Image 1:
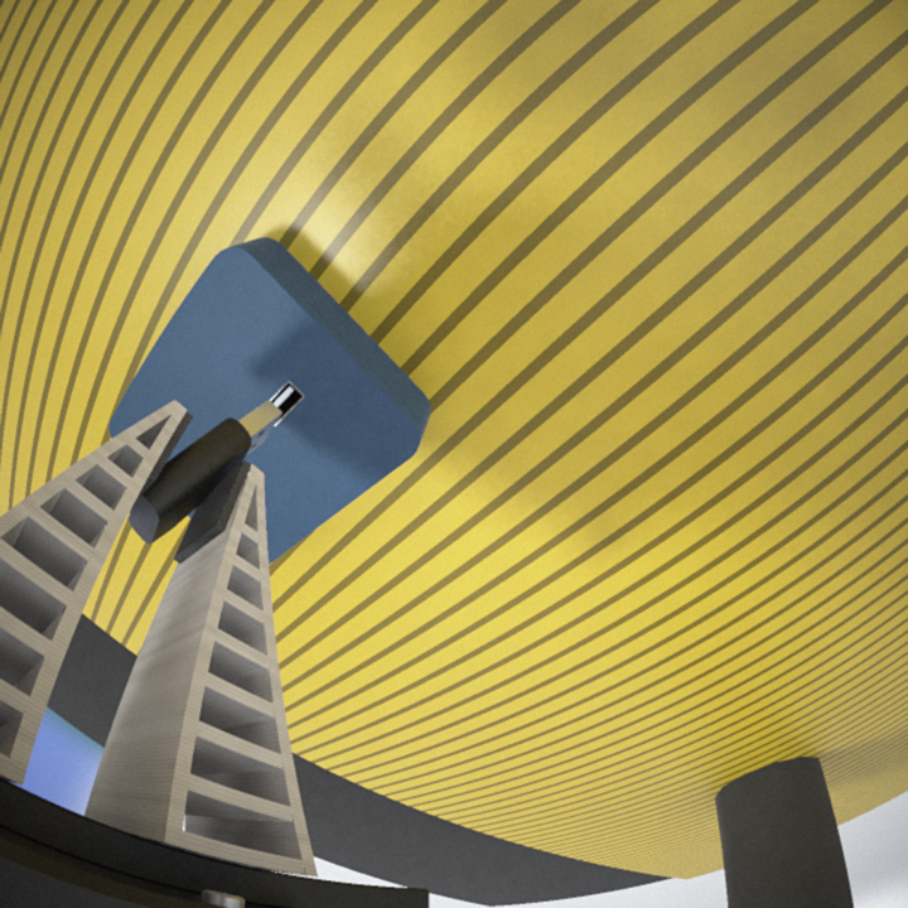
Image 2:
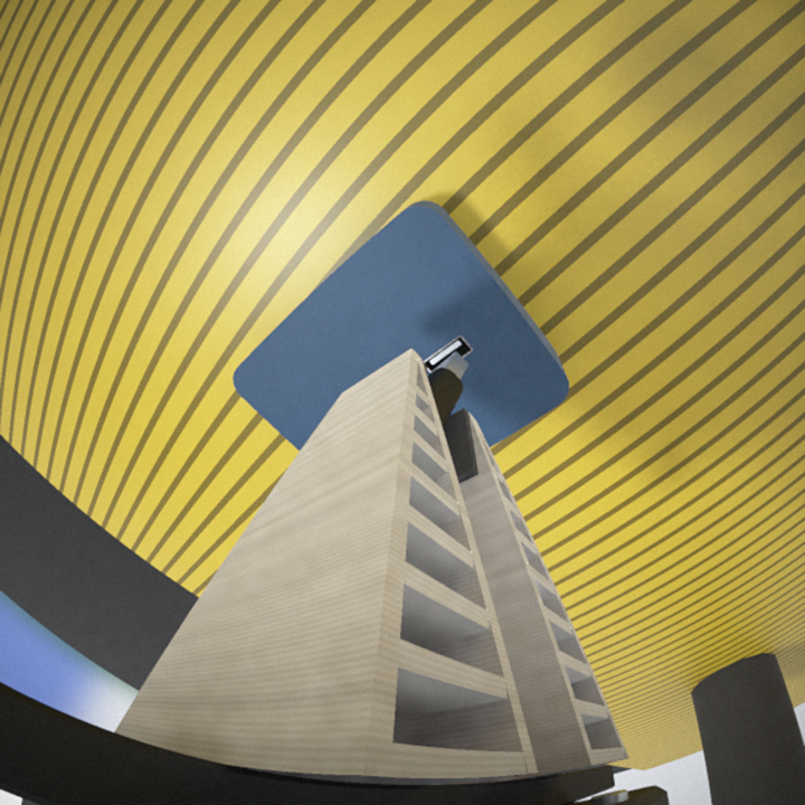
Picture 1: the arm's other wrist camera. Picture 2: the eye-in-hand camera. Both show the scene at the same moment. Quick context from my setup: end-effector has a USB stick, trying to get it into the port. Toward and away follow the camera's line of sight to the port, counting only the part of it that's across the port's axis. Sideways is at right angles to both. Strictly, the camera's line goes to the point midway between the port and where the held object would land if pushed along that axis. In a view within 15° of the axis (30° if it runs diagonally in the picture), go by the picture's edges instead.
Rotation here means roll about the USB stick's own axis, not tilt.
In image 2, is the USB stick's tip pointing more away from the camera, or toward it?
away

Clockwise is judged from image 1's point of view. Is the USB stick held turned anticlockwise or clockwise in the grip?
anticlockwise
